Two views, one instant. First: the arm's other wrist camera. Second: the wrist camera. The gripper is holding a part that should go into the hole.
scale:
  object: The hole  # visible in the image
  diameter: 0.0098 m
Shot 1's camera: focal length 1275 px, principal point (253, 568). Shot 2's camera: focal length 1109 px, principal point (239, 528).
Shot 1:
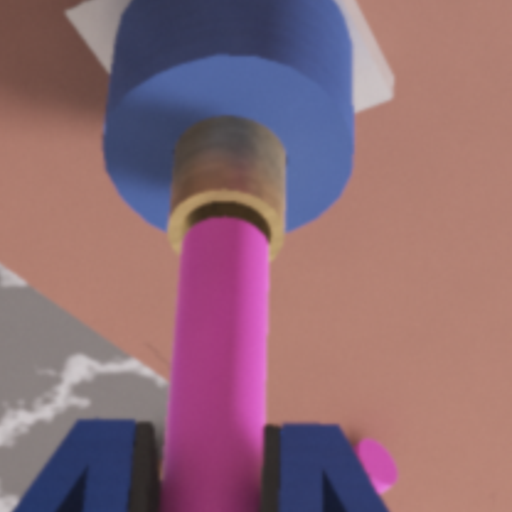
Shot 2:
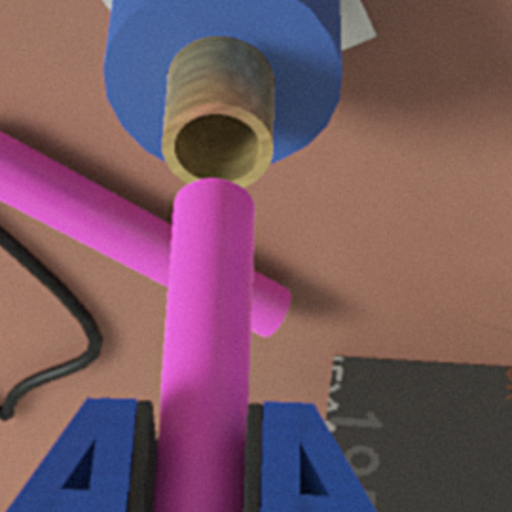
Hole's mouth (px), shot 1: (226, 234)
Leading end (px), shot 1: (224, 251)
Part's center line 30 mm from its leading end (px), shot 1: (211, 482)
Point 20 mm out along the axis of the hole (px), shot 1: (218, 381)
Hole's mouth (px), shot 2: (217, 149)
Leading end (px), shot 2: (214, 207)
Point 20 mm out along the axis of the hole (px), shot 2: (210, 284)
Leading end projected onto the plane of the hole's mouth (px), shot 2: (216, 171)
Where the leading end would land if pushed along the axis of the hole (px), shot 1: (226, 211)
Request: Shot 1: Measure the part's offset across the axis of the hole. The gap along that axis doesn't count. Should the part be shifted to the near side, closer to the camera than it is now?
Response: No
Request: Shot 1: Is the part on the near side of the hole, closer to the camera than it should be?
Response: Yes
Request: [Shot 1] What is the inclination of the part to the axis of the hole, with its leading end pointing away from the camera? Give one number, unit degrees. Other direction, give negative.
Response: 3.9
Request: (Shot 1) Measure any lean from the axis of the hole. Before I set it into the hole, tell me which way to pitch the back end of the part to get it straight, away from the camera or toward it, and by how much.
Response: Away from the camera by 3.9°
